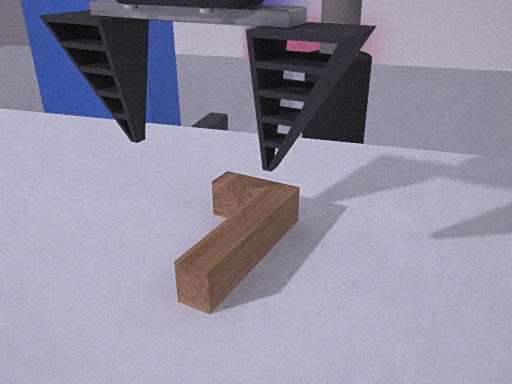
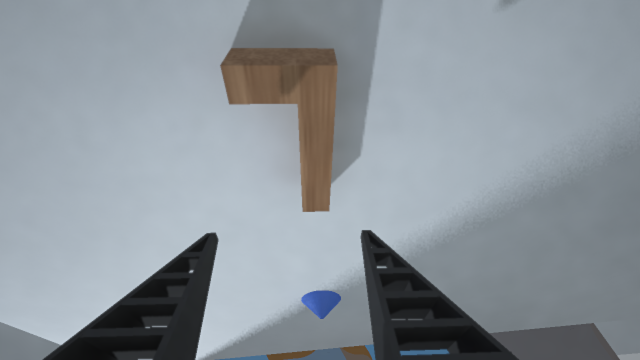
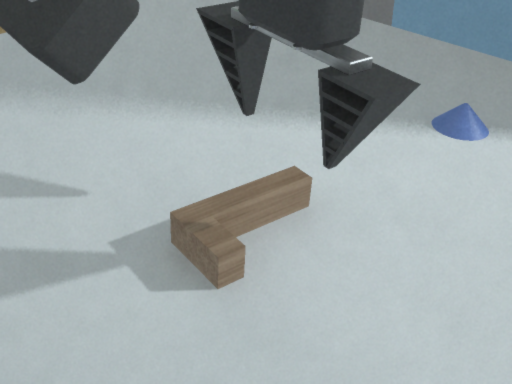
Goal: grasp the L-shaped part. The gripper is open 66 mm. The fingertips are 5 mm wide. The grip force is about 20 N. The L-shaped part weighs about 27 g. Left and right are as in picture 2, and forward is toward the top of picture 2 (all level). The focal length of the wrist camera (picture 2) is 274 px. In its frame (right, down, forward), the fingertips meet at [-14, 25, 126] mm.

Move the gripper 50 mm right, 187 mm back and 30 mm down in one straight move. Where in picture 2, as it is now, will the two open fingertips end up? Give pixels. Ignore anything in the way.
[321, 320] and [387, 318]

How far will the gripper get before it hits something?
All the way
